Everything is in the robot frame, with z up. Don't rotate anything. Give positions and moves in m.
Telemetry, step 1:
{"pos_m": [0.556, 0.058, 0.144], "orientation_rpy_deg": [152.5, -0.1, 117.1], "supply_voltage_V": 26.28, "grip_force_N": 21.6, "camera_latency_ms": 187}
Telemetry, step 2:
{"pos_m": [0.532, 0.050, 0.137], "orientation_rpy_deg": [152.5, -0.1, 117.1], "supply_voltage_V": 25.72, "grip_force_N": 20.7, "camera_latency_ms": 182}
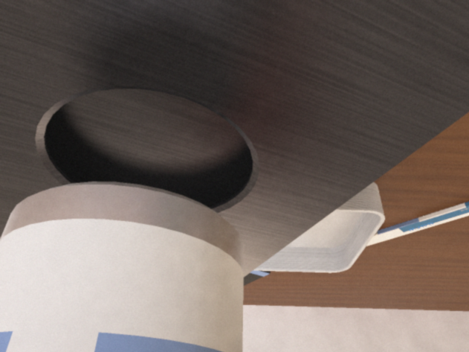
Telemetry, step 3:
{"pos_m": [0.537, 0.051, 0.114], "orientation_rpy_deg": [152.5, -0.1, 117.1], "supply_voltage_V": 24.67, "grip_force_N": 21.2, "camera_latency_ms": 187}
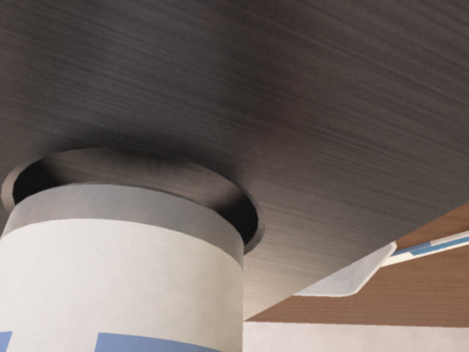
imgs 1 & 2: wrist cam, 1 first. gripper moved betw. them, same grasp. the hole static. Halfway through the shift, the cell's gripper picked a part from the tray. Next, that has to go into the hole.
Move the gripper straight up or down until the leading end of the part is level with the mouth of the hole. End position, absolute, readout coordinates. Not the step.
[0.537, 0.051, 0.108]
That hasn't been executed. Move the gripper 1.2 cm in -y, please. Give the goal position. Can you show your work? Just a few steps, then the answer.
Now at [0.537, 0.051, 0.114]
Move by [0.000, -0.012, 0.000]
x: 0.537 + 0.000 = 0.537
y: 0.051 - 0.012 = 0.039
z: 0.114 + 0.000 = 0.114
=> [0.537, 0.039, 0.114]
